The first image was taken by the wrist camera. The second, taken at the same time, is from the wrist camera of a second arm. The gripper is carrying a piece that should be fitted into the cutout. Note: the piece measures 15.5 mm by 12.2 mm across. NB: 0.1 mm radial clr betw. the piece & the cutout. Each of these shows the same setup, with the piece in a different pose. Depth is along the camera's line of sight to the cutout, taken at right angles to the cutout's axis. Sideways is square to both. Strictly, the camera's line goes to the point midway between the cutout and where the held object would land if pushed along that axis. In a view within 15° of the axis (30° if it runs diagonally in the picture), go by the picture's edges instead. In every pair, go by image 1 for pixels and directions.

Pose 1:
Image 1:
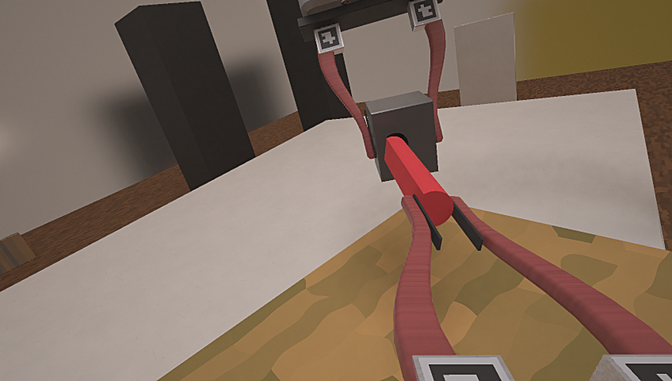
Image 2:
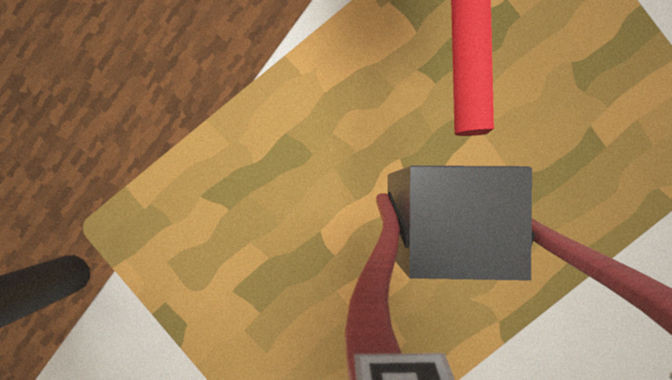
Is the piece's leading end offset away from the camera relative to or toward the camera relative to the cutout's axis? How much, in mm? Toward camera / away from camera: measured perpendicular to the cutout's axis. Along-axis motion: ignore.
toward, 3.8 mm
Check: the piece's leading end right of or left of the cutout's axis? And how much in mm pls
left, 2.6 mm
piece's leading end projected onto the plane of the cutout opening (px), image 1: (389, 142)

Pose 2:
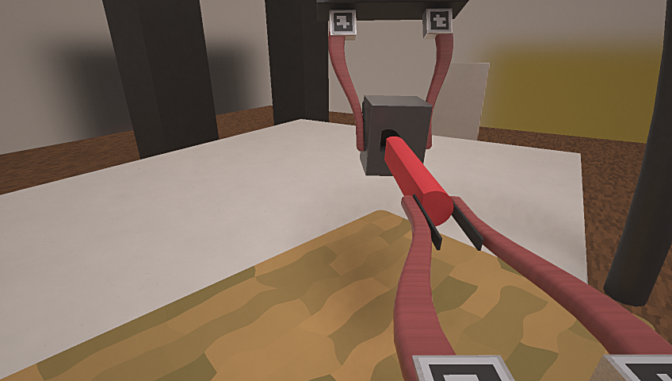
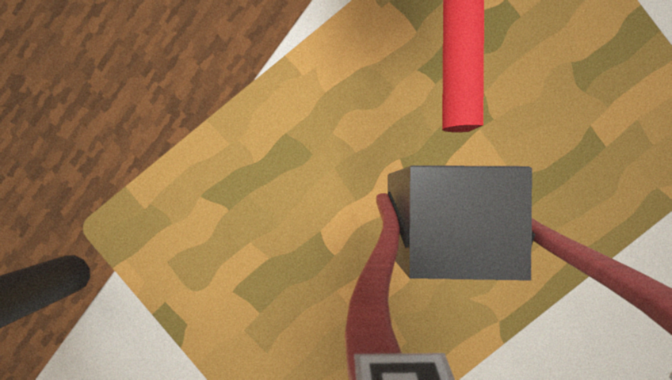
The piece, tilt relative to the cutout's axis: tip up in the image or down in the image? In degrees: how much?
0 degrees
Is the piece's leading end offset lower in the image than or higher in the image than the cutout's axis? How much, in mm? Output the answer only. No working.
0.0 mm
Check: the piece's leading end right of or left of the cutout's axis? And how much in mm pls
0.0 mm
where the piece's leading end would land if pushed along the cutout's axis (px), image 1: (387, 141)

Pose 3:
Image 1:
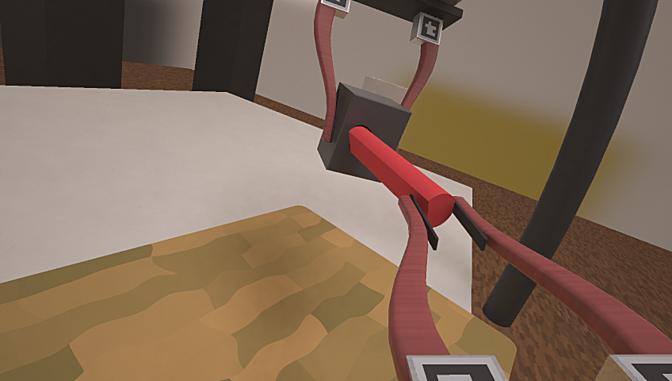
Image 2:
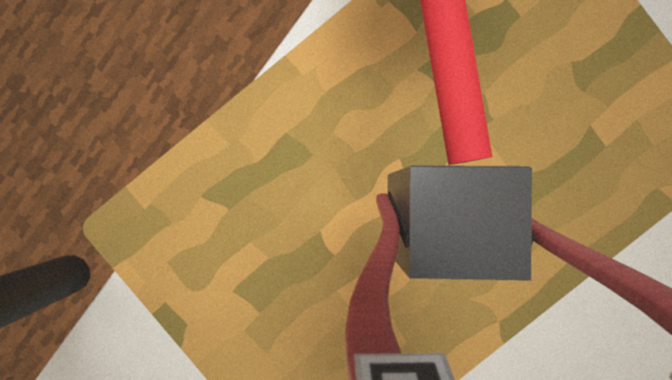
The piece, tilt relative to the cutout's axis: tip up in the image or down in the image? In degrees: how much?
up, 3 degrees
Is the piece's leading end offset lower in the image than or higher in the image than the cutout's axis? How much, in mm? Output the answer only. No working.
higher, 0.6 mm
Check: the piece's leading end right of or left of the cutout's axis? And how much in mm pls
left, 2.3 mm
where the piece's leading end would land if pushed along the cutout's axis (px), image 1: (355, 137)

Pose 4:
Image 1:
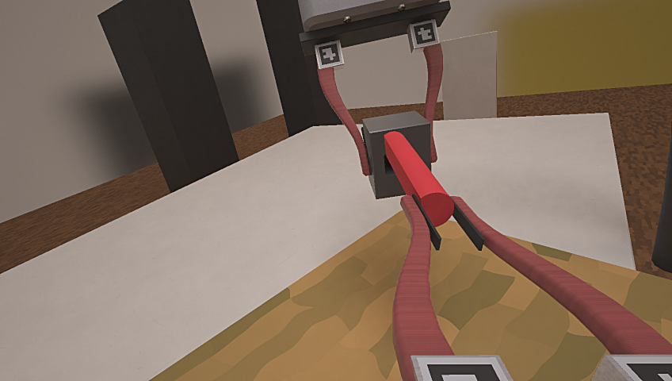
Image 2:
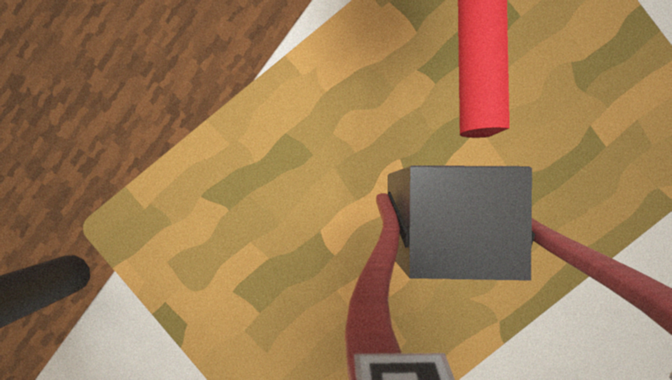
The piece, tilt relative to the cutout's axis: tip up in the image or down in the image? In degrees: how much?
up, 3 degrees
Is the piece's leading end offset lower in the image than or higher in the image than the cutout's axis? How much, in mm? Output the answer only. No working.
higher, 16.1 mm
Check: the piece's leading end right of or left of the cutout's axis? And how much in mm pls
left, 3.1 mm
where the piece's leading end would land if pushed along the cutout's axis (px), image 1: (388, 139)
